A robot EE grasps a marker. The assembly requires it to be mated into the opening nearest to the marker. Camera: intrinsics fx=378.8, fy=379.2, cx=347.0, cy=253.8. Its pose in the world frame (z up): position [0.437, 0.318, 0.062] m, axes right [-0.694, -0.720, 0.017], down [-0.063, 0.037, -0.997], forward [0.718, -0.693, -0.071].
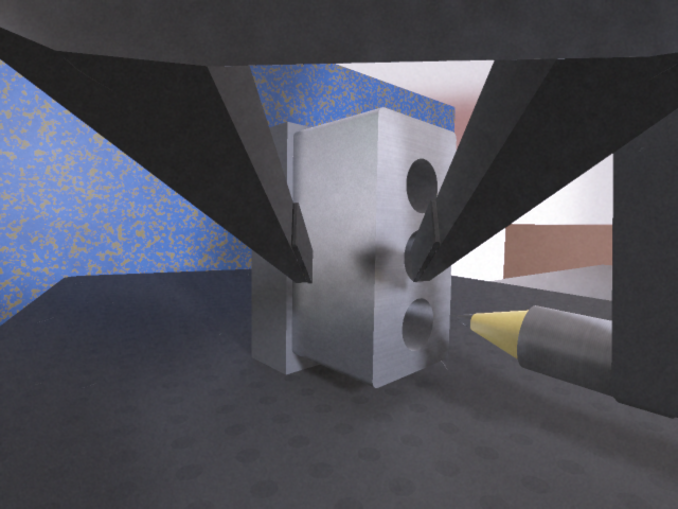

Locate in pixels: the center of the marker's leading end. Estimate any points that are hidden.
[458, 317]
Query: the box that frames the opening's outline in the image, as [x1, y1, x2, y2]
[402, 298, 433, 350]
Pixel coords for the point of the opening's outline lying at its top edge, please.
[423, 298]
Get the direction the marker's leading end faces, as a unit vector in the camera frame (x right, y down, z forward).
[-0.69, -0.12, 0.71]
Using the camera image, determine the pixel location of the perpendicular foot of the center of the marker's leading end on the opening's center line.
[457, 333]
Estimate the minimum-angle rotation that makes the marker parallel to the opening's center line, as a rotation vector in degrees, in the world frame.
[0, 3, 0]
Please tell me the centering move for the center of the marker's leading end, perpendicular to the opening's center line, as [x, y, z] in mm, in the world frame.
[0.0, -0.2, -5.6]
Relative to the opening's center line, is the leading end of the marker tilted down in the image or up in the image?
up
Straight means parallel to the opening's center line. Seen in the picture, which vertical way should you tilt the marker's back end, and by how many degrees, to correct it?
Up, 3°
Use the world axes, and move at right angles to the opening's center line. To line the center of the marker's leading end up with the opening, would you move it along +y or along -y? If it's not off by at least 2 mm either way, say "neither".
neither
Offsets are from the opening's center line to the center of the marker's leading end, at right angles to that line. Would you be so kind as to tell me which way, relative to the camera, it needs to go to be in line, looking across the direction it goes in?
Away from the camera
